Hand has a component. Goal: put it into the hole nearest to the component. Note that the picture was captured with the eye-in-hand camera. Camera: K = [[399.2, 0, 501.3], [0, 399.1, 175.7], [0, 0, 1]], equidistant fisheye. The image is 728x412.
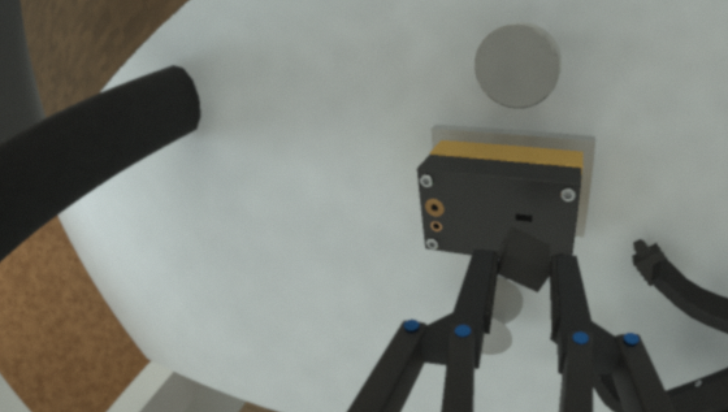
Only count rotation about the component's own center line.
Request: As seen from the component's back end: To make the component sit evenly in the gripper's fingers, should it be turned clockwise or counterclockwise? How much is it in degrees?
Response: Counterclockwise, 25.0 deg

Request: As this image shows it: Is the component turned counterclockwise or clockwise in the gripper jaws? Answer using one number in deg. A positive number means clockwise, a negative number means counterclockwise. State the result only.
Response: 25.0

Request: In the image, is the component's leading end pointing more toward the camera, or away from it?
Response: Away
